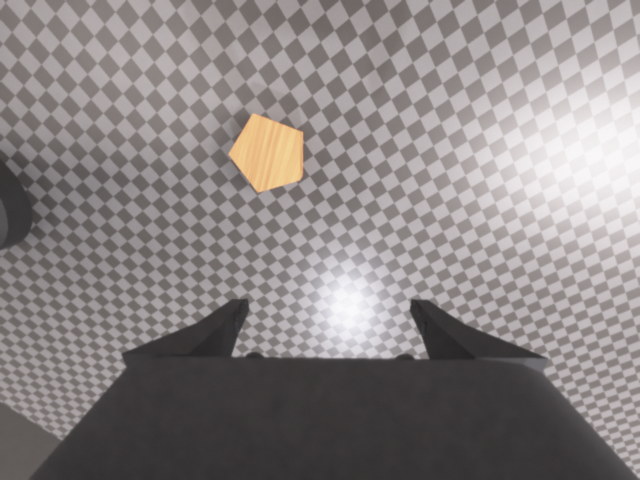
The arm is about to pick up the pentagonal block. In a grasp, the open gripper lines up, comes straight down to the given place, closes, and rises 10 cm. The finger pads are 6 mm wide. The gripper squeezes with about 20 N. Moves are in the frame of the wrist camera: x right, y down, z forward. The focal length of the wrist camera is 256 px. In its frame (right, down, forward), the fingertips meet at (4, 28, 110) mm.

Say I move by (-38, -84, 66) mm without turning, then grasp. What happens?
It's held firmly, and lifts cleanly.

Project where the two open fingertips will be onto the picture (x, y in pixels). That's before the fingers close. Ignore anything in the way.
(220, 159) and (320, 158)

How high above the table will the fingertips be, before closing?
6 mm

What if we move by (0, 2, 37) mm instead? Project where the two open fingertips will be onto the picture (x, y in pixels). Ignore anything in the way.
(266, 291) and (387, 292)

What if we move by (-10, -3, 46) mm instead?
(253, 280) and (366, 280)
